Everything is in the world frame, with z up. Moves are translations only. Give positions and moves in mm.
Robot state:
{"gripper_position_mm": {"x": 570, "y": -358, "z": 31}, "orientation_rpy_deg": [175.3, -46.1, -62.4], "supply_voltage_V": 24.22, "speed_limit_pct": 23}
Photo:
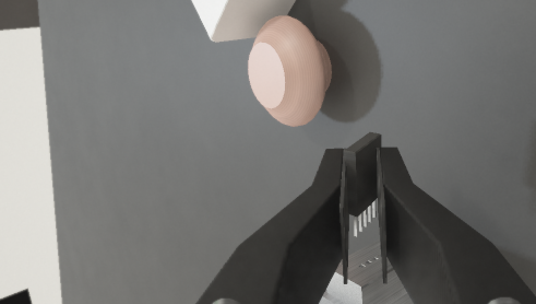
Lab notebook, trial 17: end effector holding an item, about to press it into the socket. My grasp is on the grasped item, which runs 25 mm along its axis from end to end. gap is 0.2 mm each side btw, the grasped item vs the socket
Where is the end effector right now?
{"x": 570, "y": -358, "z": 31}

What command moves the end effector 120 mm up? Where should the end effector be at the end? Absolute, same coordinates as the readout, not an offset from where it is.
{"x": 570, "y": -358, "z": 151}
